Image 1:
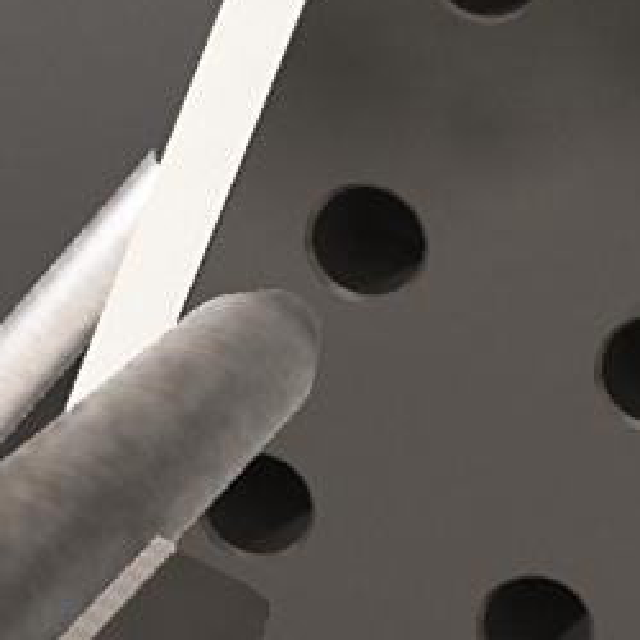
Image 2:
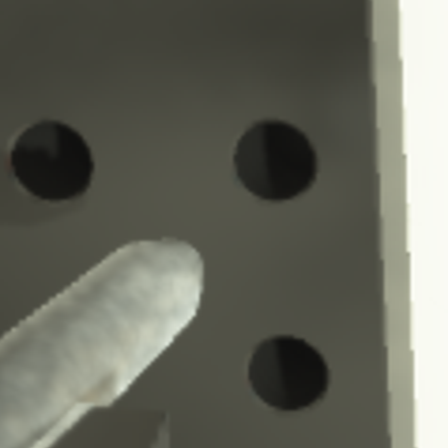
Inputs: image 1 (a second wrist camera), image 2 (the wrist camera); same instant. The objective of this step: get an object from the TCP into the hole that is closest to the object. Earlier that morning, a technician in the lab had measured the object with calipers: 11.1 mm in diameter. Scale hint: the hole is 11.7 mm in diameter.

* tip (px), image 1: x=279, y=329
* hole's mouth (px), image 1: x=366, y=243
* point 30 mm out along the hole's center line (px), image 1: x=239, y=361
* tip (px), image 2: x=174, y=268
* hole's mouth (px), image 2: x=273, y=163
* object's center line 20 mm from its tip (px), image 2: x=91, y=341
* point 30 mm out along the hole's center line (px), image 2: x=191, y=229
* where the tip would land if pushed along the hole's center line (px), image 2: x=260, y=193
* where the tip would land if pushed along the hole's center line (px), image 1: x=401, y=215
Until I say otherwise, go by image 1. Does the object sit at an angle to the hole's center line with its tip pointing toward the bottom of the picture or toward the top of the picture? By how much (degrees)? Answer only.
0.4° down
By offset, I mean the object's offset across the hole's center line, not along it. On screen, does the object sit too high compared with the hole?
Yes
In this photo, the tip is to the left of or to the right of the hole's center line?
right
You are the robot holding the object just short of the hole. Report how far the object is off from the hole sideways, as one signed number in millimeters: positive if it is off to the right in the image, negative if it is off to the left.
+3.8 mm
